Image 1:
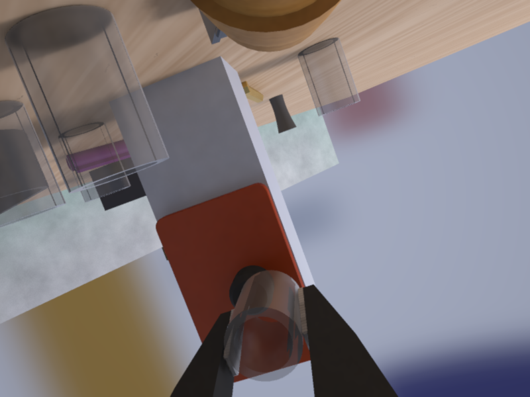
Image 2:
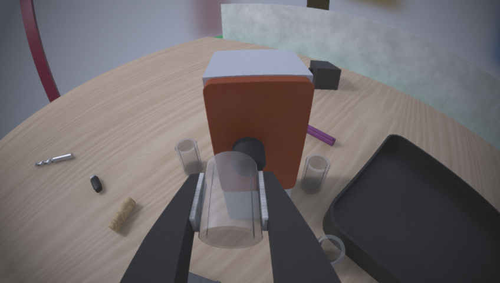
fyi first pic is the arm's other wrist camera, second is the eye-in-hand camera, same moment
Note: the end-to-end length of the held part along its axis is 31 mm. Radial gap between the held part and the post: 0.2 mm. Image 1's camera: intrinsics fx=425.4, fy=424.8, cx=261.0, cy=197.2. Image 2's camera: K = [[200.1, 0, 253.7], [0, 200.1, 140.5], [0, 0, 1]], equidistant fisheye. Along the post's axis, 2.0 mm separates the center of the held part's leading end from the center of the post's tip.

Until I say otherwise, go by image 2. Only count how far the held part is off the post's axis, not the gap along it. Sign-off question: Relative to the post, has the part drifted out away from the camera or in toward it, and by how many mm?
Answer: In toward the camera, 2.0 mm
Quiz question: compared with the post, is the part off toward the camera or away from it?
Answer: Toward it
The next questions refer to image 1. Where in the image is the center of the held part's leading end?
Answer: (271, 299)
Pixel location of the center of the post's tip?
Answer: (249, 297)
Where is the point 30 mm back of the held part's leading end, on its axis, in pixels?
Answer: (263, 343)
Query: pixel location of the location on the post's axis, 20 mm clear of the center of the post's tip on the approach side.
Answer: (241, 323)
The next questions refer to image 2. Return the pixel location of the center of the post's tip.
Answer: (249, 168)
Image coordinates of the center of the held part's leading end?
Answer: (232, 168)
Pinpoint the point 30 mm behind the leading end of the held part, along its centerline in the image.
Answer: (230, 236)
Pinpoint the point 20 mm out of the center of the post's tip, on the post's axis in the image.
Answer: (251, 208)
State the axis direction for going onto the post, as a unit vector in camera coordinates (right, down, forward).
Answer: [-0.05, -0.65, 0.75]
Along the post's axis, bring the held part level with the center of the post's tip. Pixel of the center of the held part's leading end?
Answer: (232, 165)
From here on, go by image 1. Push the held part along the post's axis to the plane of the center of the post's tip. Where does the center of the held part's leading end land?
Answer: (271, 297)
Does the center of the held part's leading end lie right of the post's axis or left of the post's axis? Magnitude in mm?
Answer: right, 7.3 mm
